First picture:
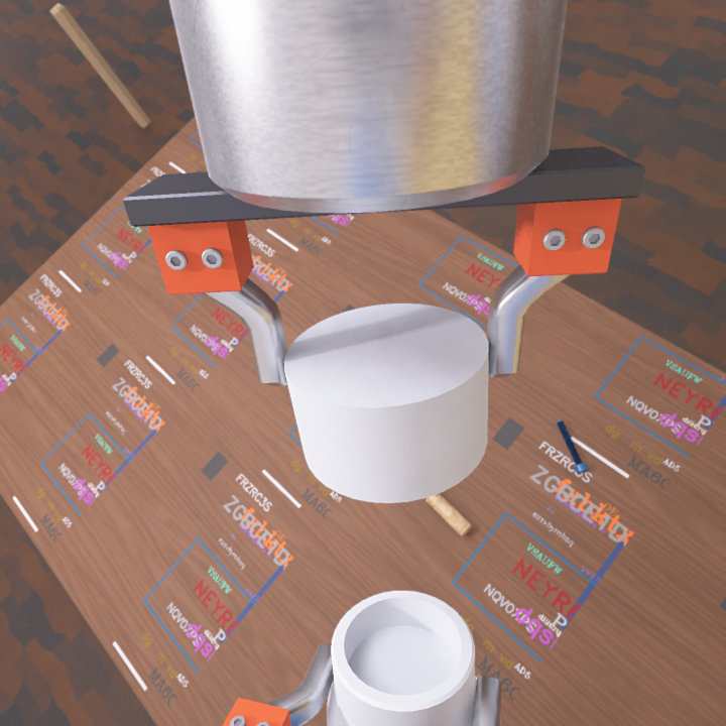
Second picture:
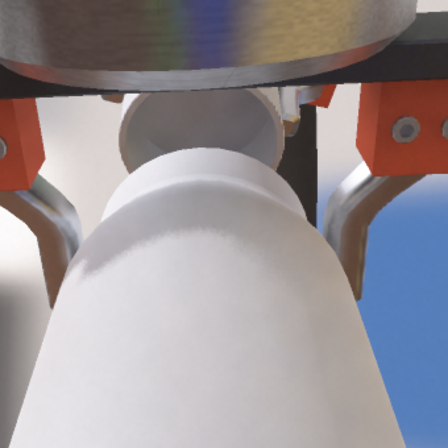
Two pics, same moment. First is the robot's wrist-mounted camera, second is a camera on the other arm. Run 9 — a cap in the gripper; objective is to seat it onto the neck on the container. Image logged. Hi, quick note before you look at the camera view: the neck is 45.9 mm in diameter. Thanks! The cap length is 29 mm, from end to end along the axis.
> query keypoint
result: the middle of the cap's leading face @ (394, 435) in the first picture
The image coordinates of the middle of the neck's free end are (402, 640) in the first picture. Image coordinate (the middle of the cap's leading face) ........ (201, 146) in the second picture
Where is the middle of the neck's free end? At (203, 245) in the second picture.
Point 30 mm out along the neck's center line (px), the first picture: (398, 563)
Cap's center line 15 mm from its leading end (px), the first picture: (389, 392)
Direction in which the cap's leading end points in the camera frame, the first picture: [0.11, 0.85, 0.52]
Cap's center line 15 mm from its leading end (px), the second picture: (201, 119)
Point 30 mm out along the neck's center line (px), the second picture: (203, 186)
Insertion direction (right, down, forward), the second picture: [-0.02, 0.55, -0.84]
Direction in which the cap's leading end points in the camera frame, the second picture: [-0.01, 0.73, -0.68]
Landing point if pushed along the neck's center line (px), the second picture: (201, 264)
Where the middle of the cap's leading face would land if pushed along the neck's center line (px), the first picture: (403, 628)

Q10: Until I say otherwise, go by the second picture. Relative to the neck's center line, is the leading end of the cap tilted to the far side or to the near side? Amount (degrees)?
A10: Far side, 14 degrees

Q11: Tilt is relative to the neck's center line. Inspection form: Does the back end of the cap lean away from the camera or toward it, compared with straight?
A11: The back end leans 14° toward the camera.

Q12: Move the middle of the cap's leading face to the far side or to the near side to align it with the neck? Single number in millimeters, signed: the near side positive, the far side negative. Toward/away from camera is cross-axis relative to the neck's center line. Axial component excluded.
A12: 4.9

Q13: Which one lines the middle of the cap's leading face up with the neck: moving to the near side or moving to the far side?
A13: Near side

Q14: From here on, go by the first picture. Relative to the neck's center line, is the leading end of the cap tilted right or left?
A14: Right

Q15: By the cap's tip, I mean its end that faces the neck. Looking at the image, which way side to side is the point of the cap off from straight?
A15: Right

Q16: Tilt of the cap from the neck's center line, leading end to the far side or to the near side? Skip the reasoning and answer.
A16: Far side

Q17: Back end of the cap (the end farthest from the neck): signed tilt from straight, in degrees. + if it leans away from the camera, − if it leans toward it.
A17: -13°
